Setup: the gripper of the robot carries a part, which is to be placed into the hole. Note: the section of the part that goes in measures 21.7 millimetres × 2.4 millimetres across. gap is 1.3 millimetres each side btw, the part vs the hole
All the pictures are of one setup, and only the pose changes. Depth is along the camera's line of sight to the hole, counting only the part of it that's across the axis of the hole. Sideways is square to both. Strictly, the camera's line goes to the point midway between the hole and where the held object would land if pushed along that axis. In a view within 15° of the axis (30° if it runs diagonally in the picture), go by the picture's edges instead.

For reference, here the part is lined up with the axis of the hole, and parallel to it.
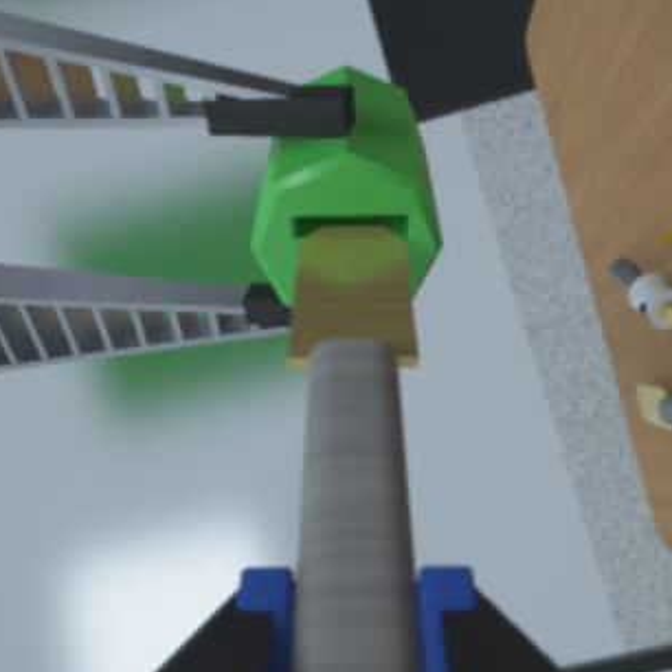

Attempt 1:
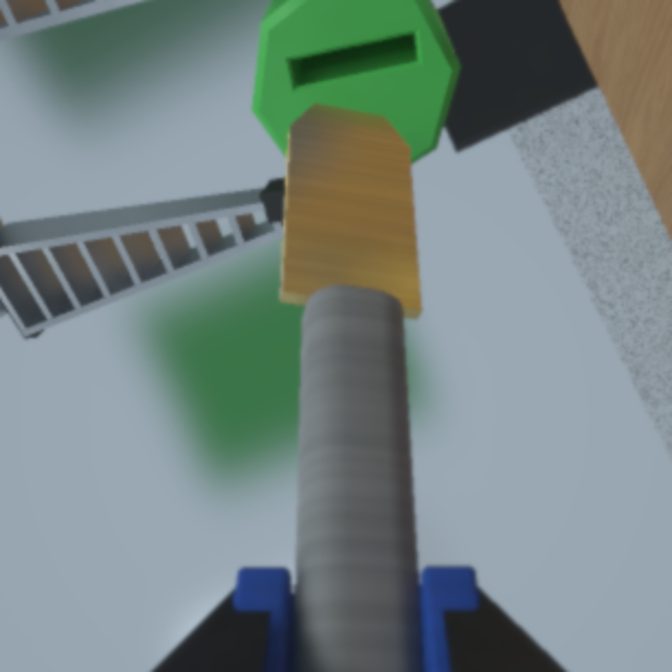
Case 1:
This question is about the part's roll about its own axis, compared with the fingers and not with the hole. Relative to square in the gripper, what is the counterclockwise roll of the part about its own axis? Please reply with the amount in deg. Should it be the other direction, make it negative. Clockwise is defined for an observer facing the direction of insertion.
-14
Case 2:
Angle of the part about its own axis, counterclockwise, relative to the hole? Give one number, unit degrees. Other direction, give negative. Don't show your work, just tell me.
-24
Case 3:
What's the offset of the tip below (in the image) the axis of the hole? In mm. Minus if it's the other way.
5
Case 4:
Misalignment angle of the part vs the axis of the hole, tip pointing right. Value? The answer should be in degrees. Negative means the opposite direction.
-1
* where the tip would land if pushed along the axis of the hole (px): (349, 90)

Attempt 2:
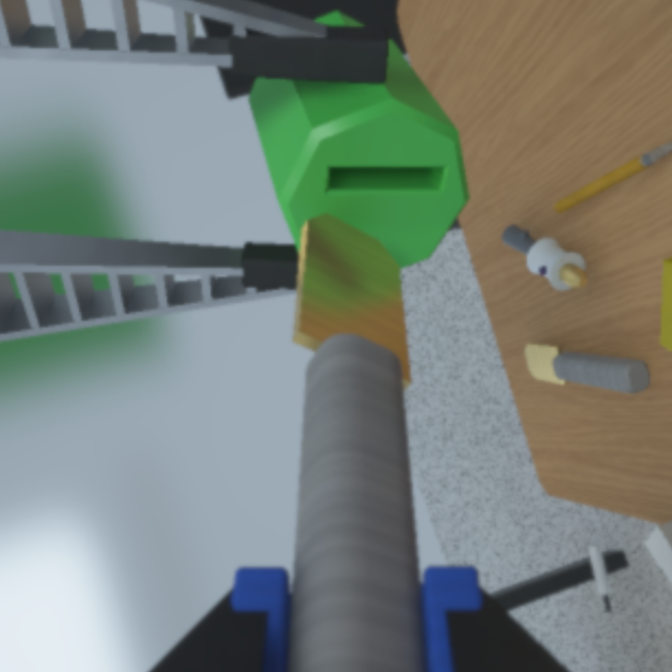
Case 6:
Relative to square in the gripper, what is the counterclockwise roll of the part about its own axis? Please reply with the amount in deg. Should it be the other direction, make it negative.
-31
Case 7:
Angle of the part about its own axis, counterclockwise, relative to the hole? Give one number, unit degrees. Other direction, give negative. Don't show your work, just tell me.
-24
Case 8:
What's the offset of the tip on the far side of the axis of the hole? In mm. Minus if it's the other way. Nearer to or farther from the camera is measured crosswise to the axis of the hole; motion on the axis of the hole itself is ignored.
5
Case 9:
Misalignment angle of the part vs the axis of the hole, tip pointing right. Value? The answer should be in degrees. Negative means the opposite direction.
10
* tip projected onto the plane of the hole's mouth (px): (350, 225)

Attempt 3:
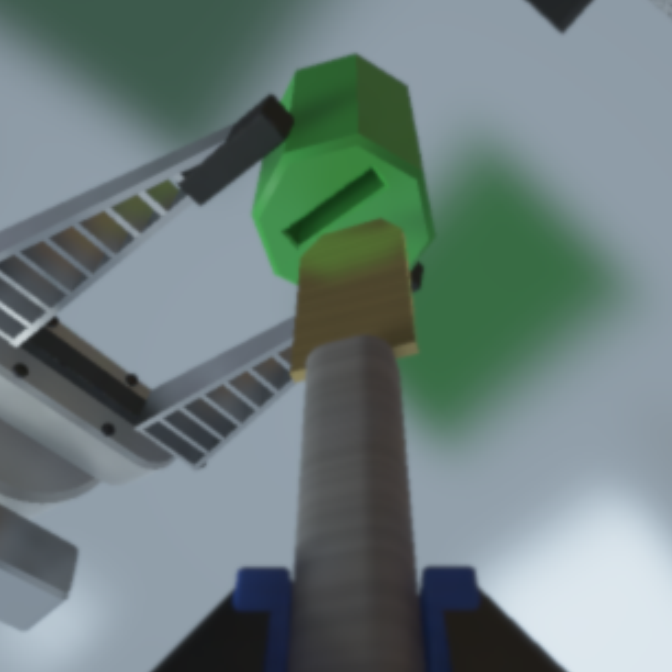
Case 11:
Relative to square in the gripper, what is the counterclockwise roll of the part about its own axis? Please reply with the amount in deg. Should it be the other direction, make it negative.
17
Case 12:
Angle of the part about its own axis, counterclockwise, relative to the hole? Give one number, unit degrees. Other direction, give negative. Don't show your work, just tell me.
-20
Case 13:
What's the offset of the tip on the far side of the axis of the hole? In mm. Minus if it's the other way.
0
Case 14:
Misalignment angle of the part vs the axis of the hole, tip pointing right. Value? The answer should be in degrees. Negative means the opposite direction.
0
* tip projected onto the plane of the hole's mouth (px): (351, 210)
